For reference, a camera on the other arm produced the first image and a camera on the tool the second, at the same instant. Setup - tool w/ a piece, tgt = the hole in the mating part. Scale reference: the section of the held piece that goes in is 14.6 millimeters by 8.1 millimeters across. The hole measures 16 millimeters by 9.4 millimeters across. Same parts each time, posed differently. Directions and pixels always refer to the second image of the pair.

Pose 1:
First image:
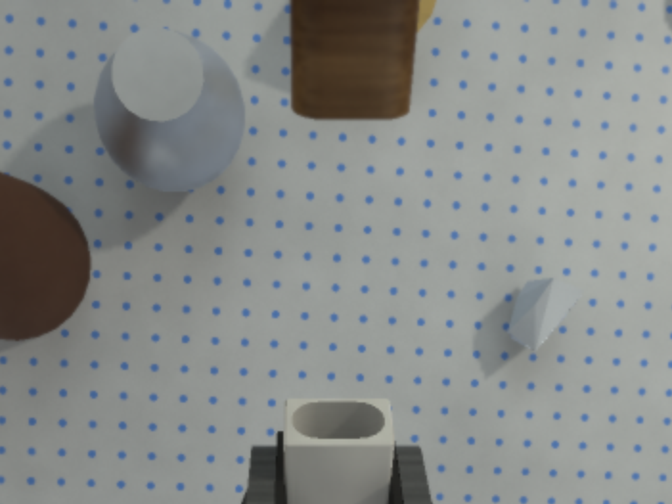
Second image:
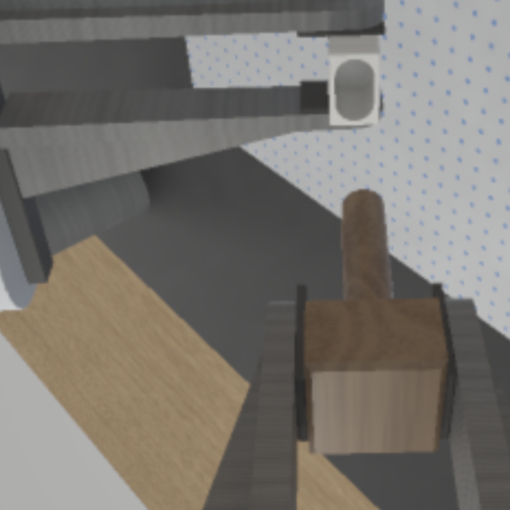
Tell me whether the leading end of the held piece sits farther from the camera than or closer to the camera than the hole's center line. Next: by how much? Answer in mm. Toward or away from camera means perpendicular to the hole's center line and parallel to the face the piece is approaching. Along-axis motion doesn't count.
0 mm

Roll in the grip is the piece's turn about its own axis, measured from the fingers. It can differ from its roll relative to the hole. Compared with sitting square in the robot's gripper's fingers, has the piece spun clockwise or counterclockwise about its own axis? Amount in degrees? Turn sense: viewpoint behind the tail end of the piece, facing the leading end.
0°

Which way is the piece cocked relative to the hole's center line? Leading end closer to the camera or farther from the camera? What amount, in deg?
0°

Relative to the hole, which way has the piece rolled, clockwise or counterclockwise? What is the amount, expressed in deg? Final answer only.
0°

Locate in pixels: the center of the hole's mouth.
(354, 90)

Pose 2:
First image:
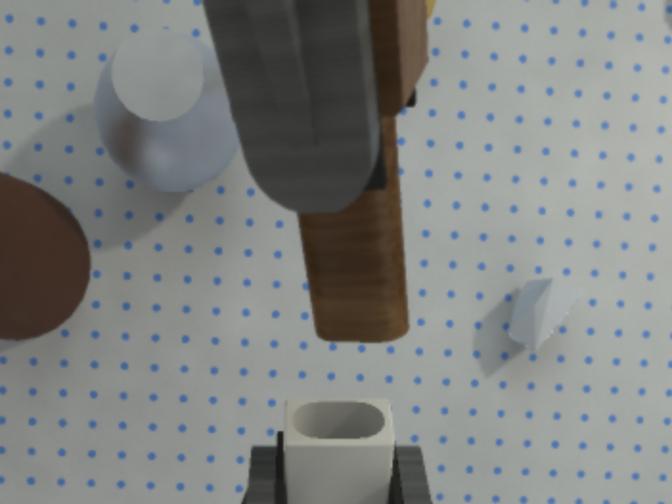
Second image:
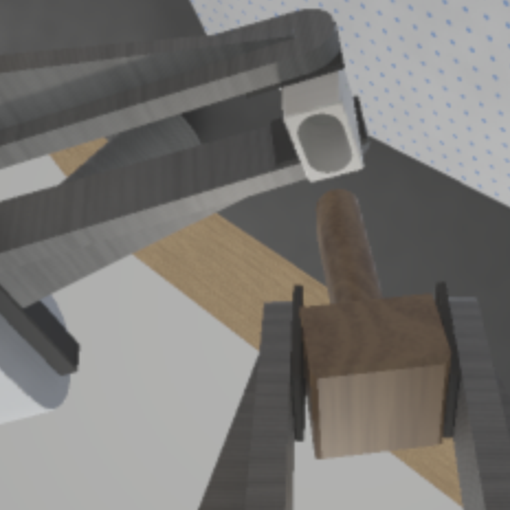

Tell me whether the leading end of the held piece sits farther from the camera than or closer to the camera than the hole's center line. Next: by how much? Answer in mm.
farther, 3 mm

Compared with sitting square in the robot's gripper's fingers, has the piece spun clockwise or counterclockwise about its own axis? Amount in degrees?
counterclockwise, 1°

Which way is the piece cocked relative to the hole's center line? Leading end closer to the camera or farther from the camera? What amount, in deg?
farther, 9°

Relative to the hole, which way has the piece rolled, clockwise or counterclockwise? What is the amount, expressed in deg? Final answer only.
clockwise, 15°

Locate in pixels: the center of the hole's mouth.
(325, 144)
